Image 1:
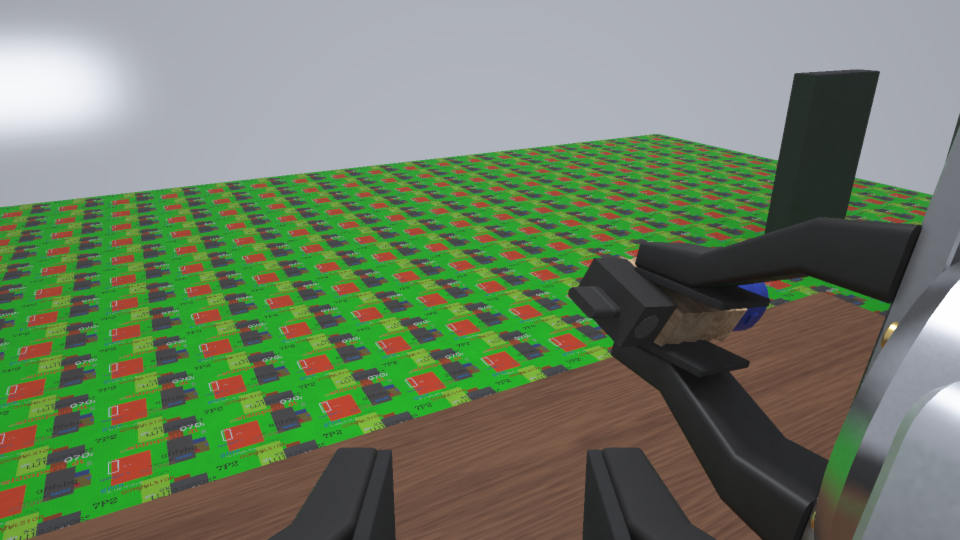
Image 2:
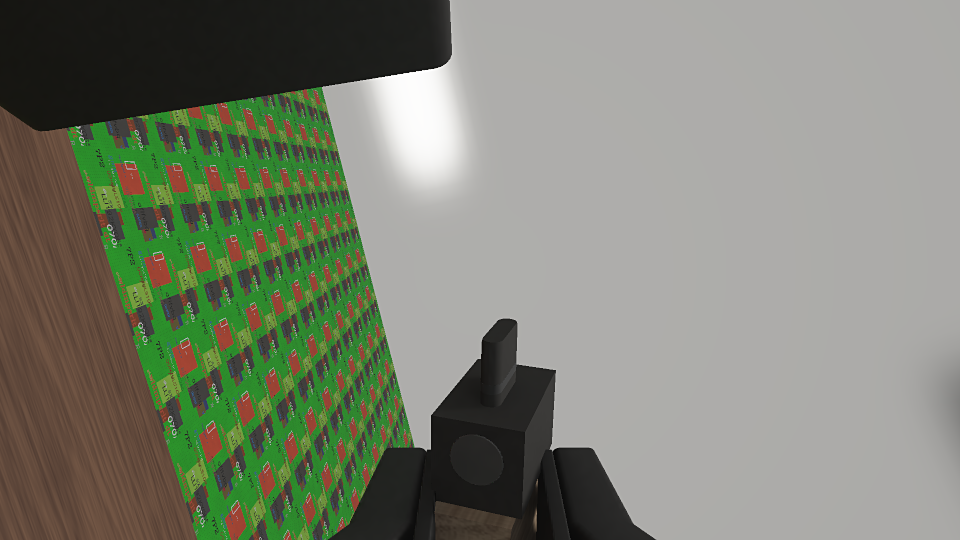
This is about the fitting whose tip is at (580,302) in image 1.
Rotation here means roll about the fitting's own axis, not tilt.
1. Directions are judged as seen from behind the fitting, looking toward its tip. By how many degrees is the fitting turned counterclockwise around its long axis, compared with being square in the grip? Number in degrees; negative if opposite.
18
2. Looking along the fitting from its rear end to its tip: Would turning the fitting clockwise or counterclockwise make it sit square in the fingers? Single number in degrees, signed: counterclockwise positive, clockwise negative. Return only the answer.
-18
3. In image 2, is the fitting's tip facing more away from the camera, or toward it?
toward
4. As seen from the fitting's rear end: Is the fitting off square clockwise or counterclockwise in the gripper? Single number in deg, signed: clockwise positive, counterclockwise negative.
-18
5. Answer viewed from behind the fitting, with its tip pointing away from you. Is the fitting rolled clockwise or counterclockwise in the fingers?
counterclockwise
